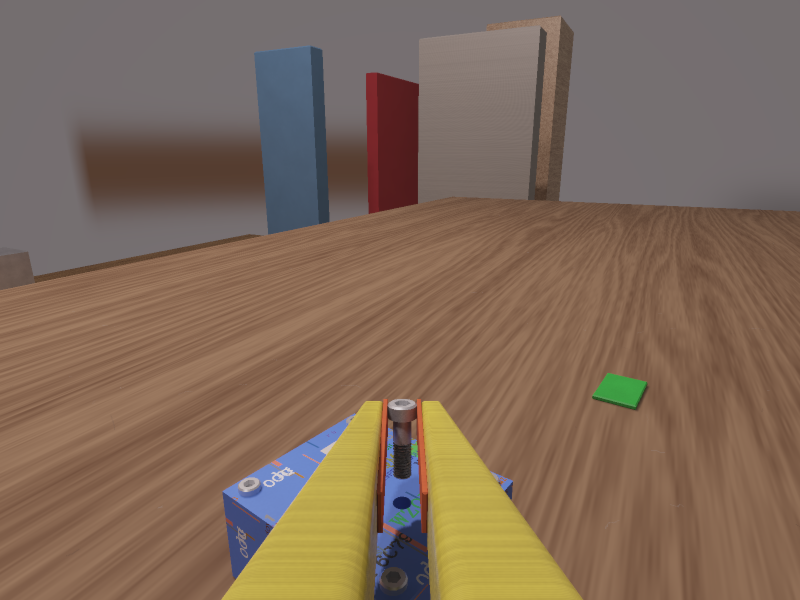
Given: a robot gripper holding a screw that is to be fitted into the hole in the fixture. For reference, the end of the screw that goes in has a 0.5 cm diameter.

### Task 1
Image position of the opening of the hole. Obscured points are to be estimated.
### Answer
(402, 502)
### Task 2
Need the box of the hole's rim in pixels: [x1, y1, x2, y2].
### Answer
[392, 496, 411, 509]
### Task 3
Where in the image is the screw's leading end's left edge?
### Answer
(393, 475)
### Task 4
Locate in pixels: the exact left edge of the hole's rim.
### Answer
(392, 502)
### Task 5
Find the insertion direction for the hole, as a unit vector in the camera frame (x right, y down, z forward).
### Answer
[0.00, 0.96, 0.28]
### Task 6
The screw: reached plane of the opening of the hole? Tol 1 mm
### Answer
No
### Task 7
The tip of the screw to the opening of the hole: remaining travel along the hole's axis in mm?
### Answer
12 mm
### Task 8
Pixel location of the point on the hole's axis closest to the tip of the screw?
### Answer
(402, 466)
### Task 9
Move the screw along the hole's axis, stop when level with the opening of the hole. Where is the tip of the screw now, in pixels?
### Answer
(402, 512)
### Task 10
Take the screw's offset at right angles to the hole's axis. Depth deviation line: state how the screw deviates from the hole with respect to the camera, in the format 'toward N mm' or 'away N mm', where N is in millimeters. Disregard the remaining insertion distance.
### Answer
toward 4 mm
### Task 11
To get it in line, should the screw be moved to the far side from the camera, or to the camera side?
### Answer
To the far side from the camera, 4 mm.
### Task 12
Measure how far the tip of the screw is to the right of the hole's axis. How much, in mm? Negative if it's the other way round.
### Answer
0
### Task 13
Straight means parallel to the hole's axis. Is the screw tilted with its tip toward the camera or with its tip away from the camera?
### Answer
It's tilted 9° with its tip toward the camera.
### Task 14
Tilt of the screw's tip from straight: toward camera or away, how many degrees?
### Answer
Toward, 9°
